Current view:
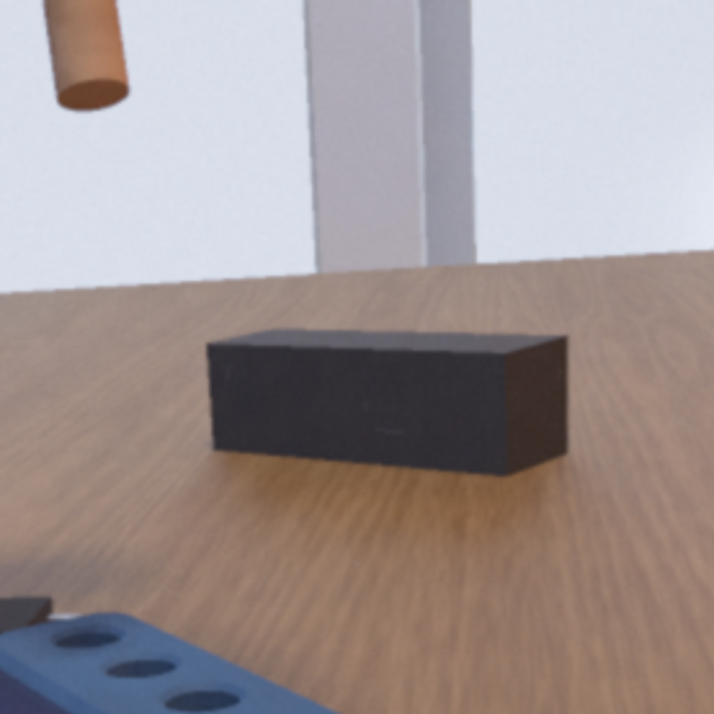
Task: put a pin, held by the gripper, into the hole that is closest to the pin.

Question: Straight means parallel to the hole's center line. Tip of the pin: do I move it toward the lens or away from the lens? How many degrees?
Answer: Away from the lens, 22°

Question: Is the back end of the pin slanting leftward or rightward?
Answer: It slants leftward.
